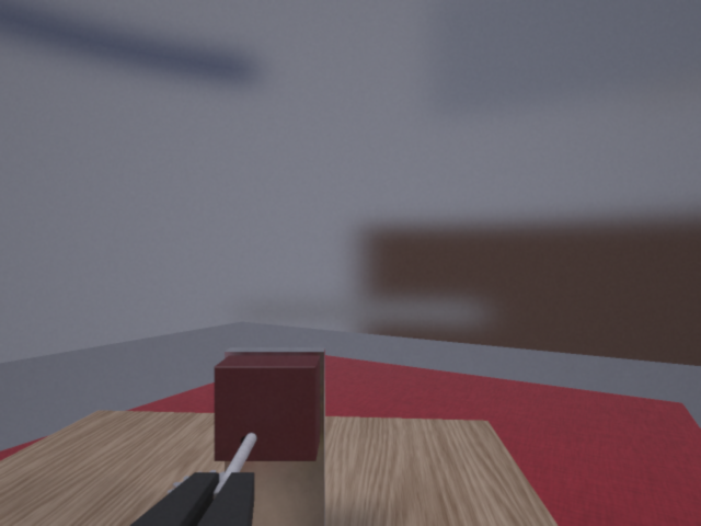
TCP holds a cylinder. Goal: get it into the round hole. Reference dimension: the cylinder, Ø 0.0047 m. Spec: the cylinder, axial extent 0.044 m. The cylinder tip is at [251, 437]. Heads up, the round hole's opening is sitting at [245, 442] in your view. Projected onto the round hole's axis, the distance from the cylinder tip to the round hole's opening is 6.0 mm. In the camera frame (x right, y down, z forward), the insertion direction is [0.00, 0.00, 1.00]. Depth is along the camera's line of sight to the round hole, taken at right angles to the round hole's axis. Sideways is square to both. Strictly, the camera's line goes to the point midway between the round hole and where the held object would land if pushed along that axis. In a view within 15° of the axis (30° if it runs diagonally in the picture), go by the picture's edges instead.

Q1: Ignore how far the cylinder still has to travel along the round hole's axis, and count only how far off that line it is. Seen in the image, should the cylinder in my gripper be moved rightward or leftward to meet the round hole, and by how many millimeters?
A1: Leftward, 1 mm
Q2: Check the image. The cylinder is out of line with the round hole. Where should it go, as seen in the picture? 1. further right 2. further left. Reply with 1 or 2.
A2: 2
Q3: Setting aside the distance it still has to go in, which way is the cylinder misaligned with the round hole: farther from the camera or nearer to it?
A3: Nearer
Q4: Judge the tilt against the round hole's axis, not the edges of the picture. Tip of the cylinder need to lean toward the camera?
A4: No
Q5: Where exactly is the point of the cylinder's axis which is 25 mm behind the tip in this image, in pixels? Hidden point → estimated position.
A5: [234, 468]
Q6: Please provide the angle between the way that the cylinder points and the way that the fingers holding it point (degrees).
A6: 2.6°
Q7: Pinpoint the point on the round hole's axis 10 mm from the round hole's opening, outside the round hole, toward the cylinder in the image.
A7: [239, 452]
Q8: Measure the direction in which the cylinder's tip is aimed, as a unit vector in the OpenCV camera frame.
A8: [0.01, -0.04, 1.00]
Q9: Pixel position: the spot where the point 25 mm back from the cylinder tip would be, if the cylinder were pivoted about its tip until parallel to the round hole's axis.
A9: [235, 465]
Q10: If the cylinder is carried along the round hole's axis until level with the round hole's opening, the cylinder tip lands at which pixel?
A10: [254, 432]
